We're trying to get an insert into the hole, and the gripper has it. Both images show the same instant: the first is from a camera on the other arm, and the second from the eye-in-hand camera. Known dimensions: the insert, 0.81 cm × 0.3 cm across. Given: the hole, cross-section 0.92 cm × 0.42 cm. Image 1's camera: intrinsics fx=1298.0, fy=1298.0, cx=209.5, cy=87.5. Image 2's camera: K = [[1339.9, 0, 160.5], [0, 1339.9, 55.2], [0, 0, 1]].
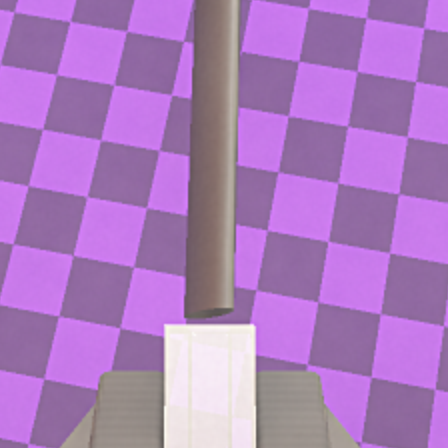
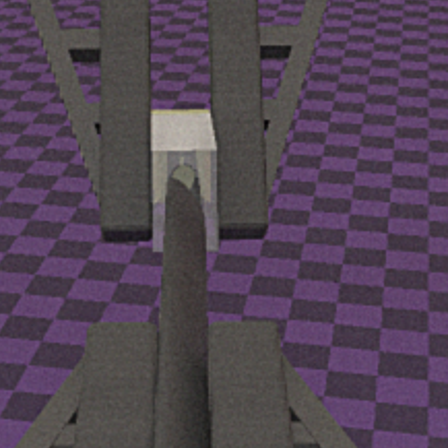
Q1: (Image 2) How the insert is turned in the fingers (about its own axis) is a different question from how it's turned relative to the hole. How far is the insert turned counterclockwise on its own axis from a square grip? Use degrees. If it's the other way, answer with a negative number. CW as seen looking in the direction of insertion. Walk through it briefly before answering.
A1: Across its tip, its midline runs from (175, 209) to (196, 197)
Square in the fingers, that would run from (174, 203) to (198, 203)
So it's rolled about 31° counterclockwise
So: +31
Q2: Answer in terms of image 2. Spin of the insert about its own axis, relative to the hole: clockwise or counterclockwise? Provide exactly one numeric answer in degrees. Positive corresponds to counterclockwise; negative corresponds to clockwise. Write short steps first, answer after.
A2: Across its tip, its midline runs from (175, 209) to (196, 197)
Matched to the hole, that would run from (174, 203) to (198, 203)
So it's rolled about 31° counterclockwise
So: +31
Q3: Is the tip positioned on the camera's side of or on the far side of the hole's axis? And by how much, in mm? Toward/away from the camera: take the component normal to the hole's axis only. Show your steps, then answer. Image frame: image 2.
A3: Image 2: tip at (186, 203), hole at (184, 201)
Image 1: tip at (208, 313), hole at (210, 330)
Let g be the gap along the axis, d the offset away from image 2's camera, and s the offset to the right in image 2
s ≈ 0.2 mm
In image 2 it looks 0.3 mm out along the axis: 0.29 g + 0.96 d = 0.3
In image 1 it looks 1.6 mm out along the axis: 1.0 g - 0.06 d = 1.6
Solving: g = 1.6 mm, d = -0.2 mm
So: 0.2 mm to the camera's side
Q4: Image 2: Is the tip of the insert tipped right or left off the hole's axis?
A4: right
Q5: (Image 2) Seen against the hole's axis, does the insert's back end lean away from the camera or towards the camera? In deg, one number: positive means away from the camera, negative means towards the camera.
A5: +6
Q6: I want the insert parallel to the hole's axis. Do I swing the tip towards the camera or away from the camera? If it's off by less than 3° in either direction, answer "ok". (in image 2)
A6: away
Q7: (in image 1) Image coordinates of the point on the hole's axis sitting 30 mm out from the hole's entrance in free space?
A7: (210, 33)
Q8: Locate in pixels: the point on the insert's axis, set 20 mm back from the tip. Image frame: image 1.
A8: (214, 118)
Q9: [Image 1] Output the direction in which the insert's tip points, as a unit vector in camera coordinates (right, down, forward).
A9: [-0.03, 0.94, -0.34]
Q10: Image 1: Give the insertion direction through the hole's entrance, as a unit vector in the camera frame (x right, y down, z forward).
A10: [0.00, 0.97, -0.24]
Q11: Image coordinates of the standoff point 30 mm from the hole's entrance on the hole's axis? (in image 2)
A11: (190, 282)
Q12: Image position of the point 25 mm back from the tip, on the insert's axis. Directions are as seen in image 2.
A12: (184, 291)
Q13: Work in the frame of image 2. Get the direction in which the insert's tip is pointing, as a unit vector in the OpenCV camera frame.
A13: [0.02, -0.28, 0.96]
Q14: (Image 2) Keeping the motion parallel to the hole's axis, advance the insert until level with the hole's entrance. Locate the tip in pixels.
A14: (185, 200)
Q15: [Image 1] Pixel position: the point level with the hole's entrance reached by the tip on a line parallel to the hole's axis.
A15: (208, 329)
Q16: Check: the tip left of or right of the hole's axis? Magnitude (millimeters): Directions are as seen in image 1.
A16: 0.1 mm left
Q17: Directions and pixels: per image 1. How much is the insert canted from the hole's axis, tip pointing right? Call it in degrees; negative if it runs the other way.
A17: -2
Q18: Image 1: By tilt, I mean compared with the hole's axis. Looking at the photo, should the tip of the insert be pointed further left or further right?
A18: It should be pointed further right.
